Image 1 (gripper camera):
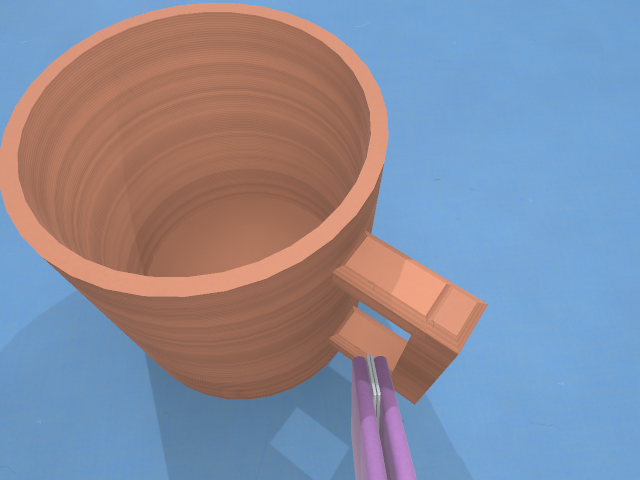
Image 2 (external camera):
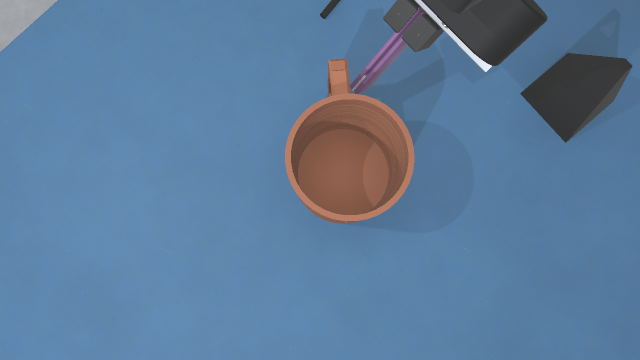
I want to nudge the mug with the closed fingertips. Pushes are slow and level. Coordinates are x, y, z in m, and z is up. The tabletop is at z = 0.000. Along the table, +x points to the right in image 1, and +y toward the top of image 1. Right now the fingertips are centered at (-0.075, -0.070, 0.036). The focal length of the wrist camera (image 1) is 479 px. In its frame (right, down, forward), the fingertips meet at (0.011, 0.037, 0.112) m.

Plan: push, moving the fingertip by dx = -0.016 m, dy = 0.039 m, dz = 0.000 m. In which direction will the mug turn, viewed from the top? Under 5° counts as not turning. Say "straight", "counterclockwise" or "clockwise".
counterclockwise

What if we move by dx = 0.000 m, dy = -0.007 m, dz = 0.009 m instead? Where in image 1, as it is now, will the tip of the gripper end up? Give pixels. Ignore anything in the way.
(373, 419)
